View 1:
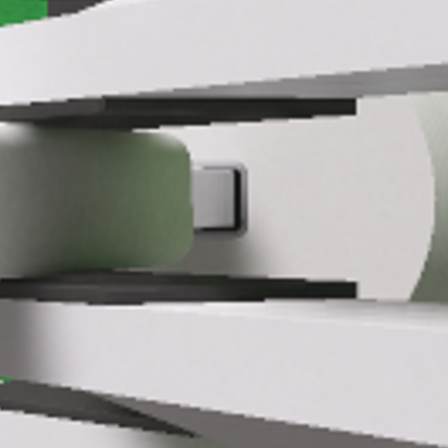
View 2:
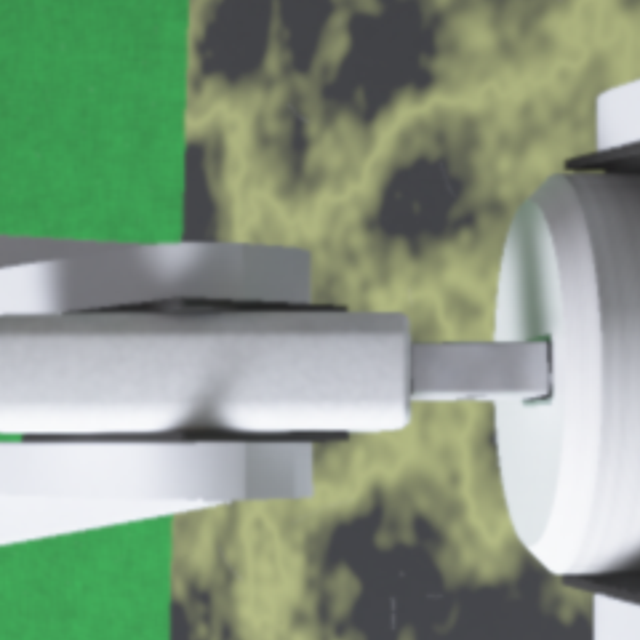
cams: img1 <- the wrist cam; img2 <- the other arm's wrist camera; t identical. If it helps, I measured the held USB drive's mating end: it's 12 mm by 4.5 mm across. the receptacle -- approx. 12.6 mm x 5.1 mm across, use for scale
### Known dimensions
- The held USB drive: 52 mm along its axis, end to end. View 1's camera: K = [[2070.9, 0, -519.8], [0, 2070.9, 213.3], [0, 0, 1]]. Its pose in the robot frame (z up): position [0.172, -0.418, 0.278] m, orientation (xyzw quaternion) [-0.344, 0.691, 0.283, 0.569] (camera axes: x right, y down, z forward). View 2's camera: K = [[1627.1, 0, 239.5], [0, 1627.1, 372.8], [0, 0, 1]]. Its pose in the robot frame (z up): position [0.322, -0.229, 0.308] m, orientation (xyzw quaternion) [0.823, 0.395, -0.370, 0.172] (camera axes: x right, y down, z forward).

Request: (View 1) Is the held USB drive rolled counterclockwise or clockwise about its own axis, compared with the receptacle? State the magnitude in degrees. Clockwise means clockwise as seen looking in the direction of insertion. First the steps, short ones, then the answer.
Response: Across its tip, its midline runs from [158, 172] to [160, 228]
Matched to the receptacle, that would run from [159, 172] to [159, 228]
So it's rolled about 1° counterclockwise
Answer: counterclockwise, 1°
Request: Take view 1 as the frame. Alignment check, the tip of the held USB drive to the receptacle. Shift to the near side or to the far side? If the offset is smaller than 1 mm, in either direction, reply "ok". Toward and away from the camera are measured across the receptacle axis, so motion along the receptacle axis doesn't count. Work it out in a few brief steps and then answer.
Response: View 1: tip at [159, 200], receptacle at [162, 200]
View 2: tip at [535, 371], receptacle at [536, 371]
Let g be the gap along the axis, d the offset away from view 1's camera, and s the offset downward in view 1
s ≈ 0.0 mm
In view 1 it looks 0.2 mm out along the axis: 0.35 g + 0.94 d = 0.2
In view 2 it looks 0.1 mm out along the axis: 0.98 g - 0.21 d + 0.01 s = 0.1
Solving: g = 0.1 mm, d = 0.2 mm
Answer: ok
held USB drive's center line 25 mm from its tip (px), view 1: [29, 201]
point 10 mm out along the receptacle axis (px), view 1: [114, 201]
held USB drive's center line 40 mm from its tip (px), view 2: [83, 374]
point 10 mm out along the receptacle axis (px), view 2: [424, 372]
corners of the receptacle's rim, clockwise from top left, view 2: [522, 347], [552, 338], [552, 398], [523, 401]
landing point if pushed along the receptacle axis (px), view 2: [537, 371]
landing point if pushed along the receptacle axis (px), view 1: [160, 200]
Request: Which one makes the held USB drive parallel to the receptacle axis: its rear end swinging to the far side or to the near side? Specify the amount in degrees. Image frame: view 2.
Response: 0°
